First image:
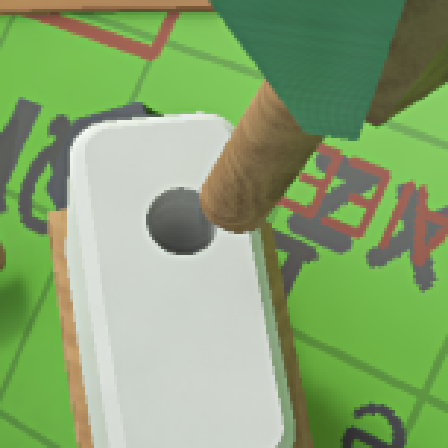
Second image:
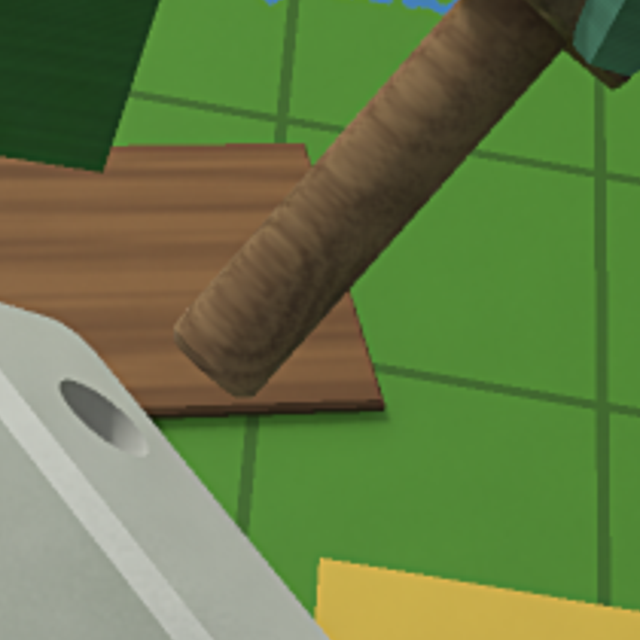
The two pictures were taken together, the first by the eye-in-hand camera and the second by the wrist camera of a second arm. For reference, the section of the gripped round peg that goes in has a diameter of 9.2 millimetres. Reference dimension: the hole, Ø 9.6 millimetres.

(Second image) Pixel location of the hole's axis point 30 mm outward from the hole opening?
(329, 145)

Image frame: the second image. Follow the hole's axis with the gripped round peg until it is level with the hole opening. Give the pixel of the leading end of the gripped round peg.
(148, 438)

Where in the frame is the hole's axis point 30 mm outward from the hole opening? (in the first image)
(212, 122)

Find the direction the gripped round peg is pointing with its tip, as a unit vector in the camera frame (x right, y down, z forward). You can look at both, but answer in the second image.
[-0.65, 0.72, 0.24]

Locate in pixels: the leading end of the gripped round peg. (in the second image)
(206, 369)

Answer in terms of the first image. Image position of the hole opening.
(182, 221)

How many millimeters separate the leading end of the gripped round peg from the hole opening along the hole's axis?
8 mm

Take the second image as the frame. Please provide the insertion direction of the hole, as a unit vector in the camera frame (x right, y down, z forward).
[-0.60, 0.69, 0.40]

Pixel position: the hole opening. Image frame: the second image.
(104, 417)

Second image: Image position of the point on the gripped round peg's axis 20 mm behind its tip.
(364, 190)

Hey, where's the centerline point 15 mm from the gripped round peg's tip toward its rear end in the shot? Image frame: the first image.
(270, 146)

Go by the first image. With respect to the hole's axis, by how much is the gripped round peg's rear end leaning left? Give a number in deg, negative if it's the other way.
-6

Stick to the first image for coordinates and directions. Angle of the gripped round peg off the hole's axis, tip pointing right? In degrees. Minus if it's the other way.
-6

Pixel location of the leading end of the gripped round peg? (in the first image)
(232, 204)

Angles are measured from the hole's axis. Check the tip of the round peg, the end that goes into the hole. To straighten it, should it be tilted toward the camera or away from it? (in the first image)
Away from it

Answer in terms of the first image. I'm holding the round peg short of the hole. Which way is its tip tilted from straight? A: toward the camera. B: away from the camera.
A

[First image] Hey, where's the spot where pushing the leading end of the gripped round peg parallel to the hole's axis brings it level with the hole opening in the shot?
(223, 226)
